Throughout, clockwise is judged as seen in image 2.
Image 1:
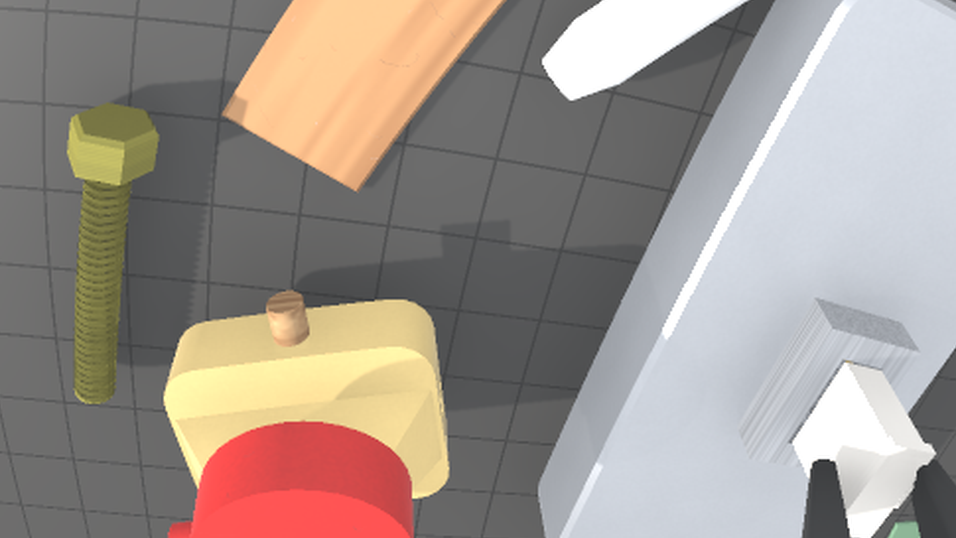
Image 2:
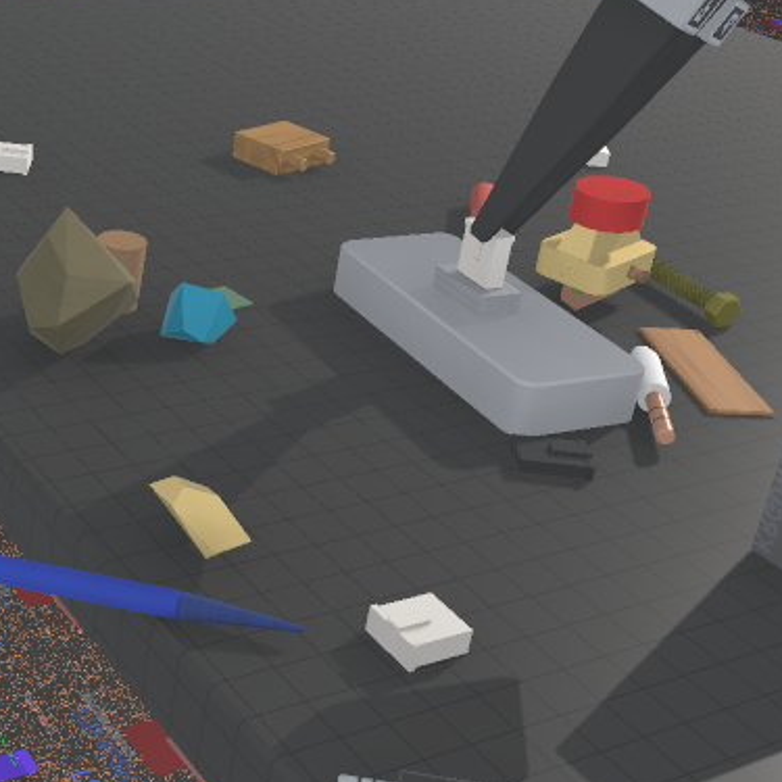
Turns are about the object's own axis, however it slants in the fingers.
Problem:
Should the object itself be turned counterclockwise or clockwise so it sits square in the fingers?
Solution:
Counterclockwise
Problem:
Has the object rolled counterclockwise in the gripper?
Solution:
No
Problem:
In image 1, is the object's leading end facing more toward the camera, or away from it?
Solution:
Away
